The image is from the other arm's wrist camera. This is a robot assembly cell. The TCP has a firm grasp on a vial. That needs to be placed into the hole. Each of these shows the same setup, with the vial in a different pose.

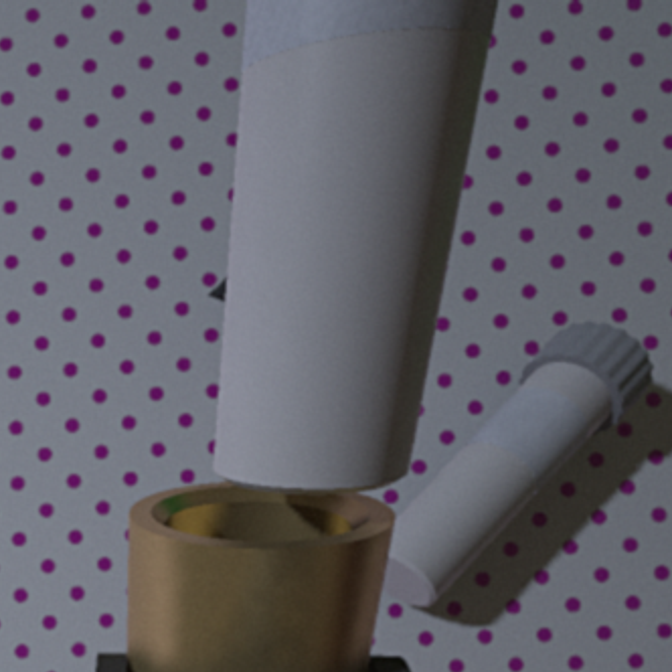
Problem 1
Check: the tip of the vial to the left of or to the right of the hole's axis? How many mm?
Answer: Right, 6 mm
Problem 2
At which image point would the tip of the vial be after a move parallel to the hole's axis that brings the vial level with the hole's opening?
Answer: x=302, y=511

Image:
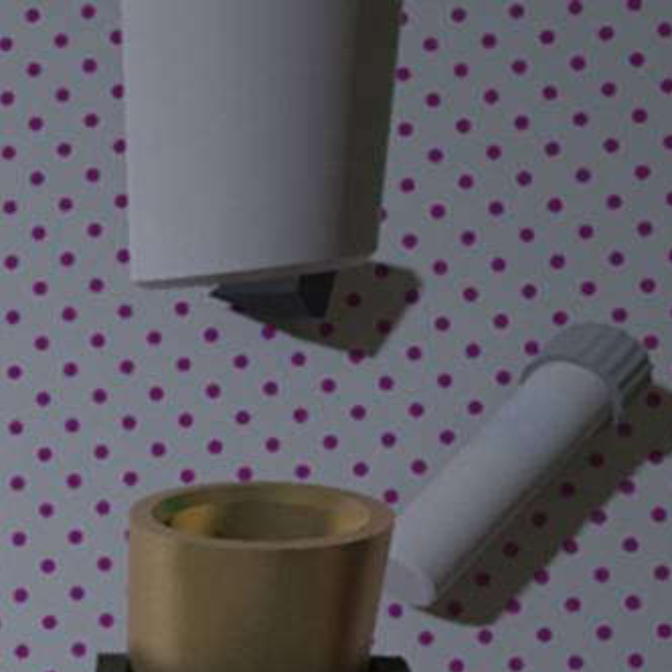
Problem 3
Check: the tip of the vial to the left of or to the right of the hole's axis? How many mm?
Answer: Left, 3 mm
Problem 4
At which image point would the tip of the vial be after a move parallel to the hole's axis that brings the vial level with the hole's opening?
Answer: x=227, y=544

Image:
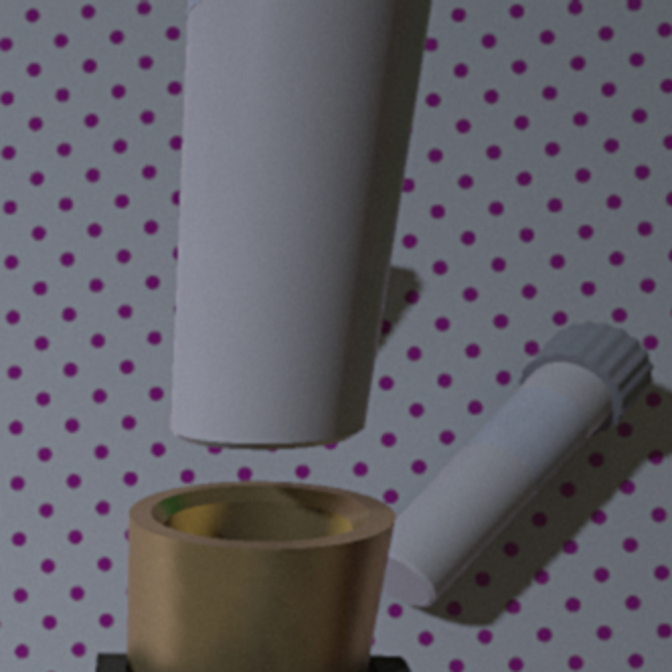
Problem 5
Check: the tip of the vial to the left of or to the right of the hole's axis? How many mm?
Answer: 0 mm
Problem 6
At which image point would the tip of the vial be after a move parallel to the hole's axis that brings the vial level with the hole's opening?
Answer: x=256, y=510

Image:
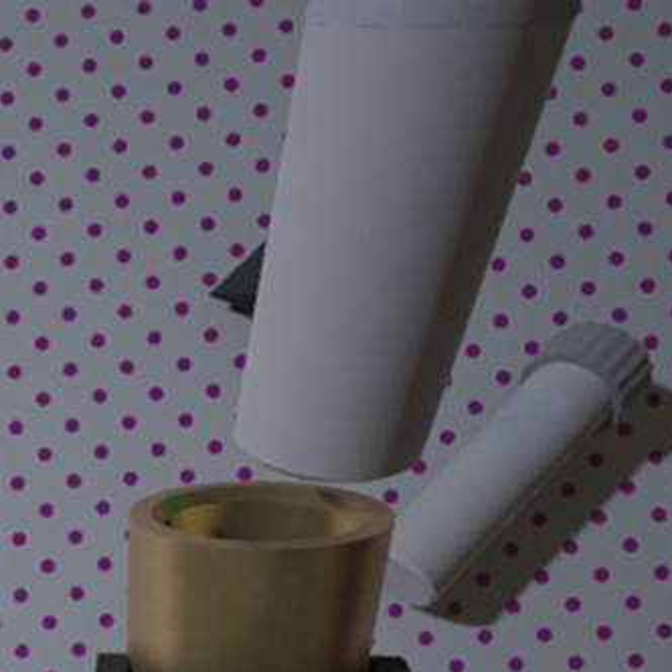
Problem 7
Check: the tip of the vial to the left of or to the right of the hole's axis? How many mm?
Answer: Right, 8 mm
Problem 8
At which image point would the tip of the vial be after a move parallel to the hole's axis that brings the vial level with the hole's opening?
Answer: x=316, y=502

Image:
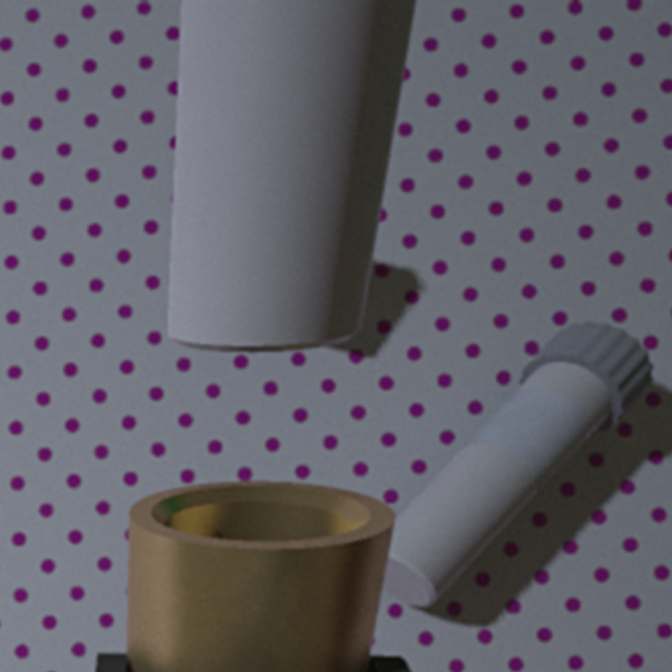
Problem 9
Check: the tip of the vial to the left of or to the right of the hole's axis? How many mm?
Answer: Left, 2 mm
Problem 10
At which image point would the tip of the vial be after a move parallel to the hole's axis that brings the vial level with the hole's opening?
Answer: x=246, y=498

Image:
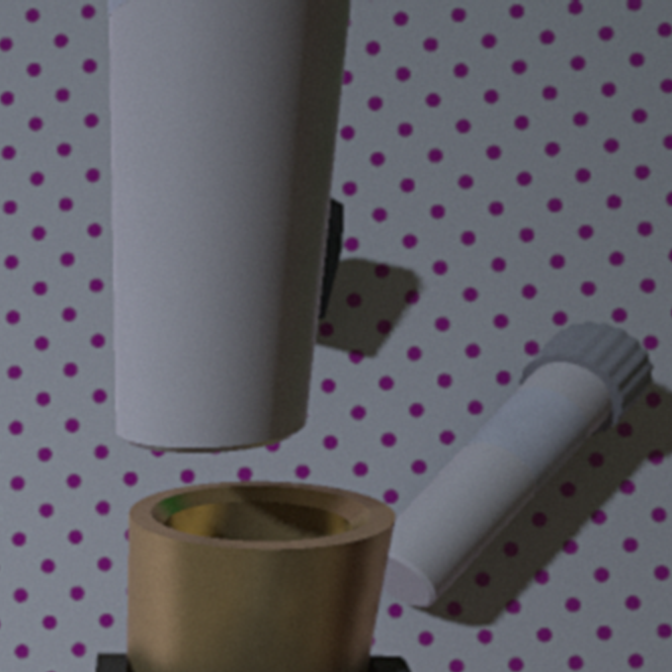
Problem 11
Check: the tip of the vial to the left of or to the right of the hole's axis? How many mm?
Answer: Left, 7 mm
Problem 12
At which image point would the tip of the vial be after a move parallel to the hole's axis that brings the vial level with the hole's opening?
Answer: x=203, y=512

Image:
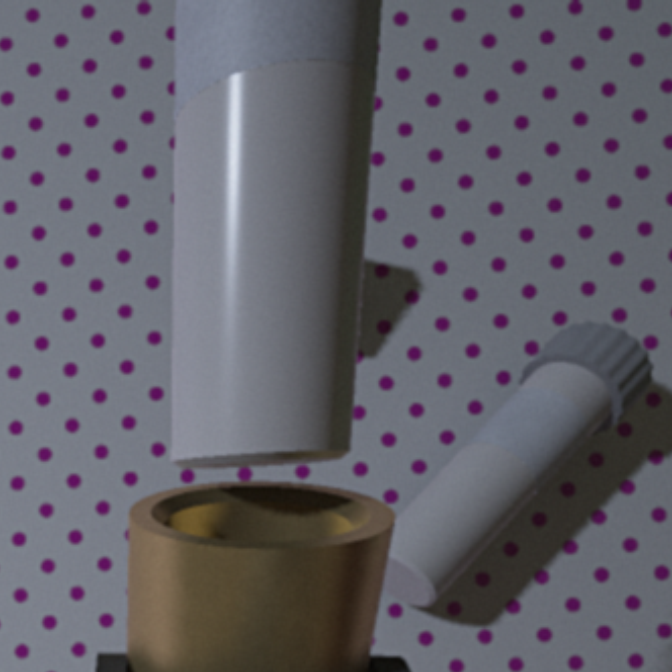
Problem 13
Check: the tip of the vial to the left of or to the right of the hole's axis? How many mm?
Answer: 0 mm
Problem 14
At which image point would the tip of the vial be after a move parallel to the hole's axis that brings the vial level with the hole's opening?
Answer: x=254, y=497

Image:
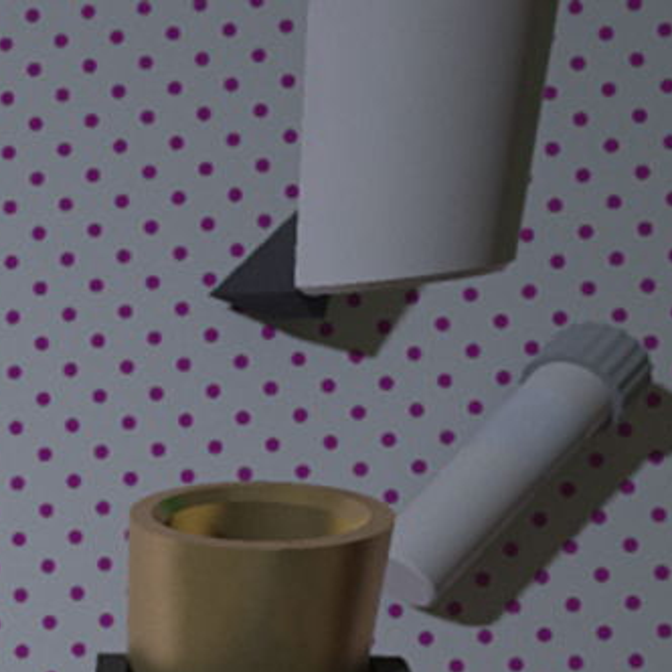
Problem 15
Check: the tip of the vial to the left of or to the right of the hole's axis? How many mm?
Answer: Right, 14 mm
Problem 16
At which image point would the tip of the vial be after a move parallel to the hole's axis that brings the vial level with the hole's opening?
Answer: x=363, y=500
